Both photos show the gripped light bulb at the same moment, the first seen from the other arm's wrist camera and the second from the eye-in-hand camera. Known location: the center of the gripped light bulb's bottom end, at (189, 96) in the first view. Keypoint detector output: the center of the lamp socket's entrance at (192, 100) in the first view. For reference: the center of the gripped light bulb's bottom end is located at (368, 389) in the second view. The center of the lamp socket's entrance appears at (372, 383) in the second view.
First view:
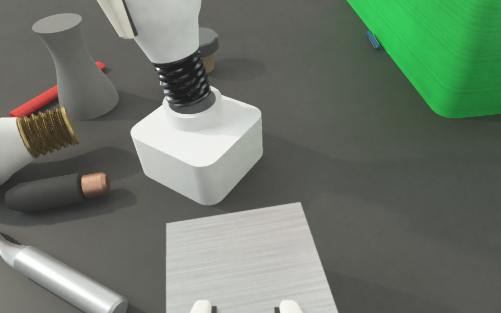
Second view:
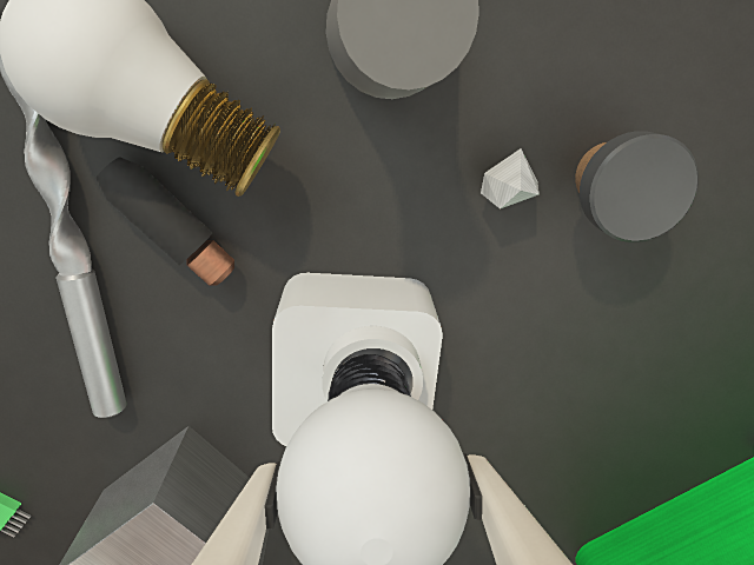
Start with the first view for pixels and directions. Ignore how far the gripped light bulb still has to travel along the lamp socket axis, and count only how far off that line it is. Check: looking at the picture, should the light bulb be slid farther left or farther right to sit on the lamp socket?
Farther right
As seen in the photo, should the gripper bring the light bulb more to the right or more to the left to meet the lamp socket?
It should bring it more to the right.
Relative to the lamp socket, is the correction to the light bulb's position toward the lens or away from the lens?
Away from the lens
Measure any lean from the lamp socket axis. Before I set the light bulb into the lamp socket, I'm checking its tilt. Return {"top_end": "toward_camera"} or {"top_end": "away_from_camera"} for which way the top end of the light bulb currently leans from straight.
{"top_end": "away_from_camera"}
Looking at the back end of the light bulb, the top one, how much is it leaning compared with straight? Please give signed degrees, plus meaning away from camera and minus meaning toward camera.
+7°
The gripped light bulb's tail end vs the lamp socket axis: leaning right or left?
left
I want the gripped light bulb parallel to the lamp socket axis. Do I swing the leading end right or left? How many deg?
8° left
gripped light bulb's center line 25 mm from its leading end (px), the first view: (175, 53)
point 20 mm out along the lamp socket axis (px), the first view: (186, 68)
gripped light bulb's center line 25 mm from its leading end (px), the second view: (370, 426)
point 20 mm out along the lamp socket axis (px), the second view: (374, 421)
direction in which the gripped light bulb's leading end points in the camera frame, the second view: [-0.04, -0.20, 0.98]
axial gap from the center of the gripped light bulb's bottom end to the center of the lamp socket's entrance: 3.5 mm
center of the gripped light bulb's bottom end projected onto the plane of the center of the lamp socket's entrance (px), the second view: (368, 383)
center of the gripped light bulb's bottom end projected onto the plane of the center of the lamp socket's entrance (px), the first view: (190, 101)
